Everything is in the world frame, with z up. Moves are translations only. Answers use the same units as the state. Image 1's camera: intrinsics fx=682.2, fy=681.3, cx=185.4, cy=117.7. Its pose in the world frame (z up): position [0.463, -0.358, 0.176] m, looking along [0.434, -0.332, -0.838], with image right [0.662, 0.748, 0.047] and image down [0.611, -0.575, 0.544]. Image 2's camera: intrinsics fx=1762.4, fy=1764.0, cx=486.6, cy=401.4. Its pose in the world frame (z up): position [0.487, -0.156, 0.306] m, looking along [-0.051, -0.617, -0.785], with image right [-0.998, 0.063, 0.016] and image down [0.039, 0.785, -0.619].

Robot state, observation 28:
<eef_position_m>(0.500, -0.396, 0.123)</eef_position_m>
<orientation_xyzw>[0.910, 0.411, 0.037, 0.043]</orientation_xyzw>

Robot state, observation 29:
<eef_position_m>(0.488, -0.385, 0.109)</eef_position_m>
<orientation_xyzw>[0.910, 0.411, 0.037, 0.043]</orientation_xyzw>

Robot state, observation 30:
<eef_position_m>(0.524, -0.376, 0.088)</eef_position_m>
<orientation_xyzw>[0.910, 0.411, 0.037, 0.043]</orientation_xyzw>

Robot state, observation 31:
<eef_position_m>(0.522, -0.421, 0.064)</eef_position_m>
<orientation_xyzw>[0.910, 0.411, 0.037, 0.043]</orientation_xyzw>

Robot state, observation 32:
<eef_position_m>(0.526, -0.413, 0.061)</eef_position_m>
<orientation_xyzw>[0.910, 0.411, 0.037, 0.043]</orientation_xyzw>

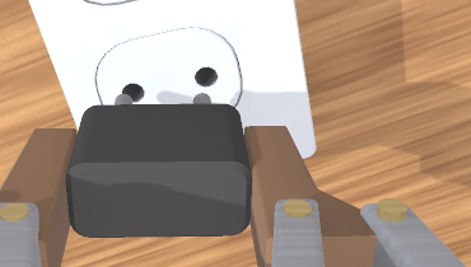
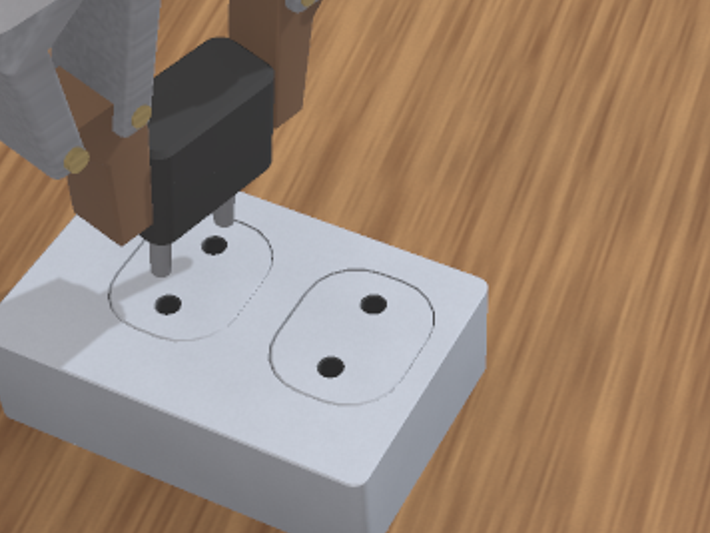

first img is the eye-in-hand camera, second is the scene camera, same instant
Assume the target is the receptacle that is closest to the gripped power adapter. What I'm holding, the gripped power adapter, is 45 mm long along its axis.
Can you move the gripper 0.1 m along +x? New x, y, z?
(0.626, -0.413, 0.061)

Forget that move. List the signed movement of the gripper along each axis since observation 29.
(0.038, -0.028, -0.048)

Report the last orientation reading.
[0.910, 0.411, 0.037, 0.043]

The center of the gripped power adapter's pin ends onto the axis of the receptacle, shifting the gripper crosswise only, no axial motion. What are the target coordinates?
(0.527, -0.412, 0.061)
